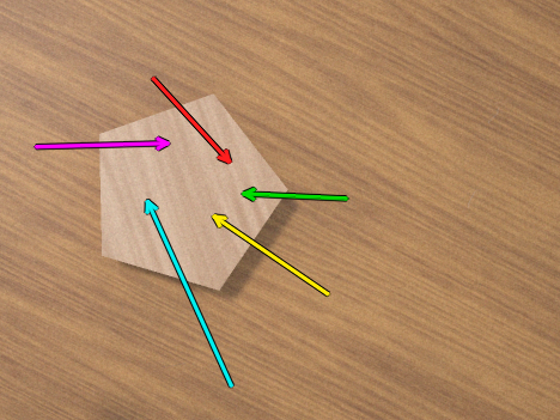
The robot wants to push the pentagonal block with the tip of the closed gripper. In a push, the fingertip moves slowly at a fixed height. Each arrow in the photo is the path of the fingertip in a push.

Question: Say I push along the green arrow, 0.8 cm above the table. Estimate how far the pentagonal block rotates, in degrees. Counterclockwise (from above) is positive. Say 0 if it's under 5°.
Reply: 0

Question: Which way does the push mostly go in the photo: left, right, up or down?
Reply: left

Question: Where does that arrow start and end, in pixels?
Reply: From (346, 198) to (244, 193)
